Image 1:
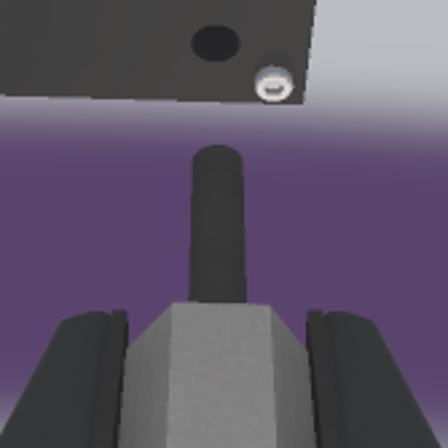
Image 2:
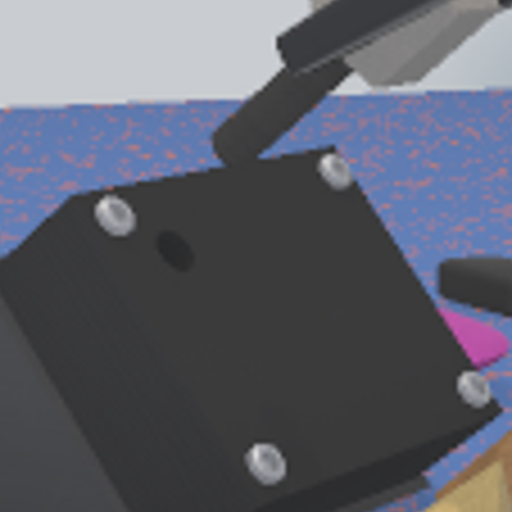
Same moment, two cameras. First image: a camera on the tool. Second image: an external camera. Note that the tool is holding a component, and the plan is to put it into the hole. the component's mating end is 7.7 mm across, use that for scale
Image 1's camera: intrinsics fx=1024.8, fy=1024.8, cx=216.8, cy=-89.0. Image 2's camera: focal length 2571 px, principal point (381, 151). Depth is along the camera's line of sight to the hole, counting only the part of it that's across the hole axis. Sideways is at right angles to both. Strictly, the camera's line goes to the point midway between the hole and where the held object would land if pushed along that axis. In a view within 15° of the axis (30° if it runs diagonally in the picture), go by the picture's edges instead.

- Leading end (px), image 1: (217, 156)
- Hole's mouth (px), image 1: (215, 43)
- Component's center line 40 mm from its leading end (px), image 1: (217, 412)
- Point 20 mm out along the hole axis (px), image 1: (215, 135)
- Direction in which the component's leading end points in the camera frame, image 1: [0.00, -0.56, 0.83]
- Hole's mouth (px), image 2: (175, 250)
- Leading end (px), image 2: (225, 153)
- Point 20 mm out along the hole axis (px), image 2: (255, 180)
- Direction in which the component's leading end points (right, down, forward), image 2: [-0.66, 0.57, 0.50]
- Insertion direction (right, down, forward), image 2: [-0.66, 0.57, 0.50]
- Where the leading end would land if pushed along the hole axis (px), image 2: (153, 218)
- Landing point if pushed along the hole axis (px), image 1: (217, 72)
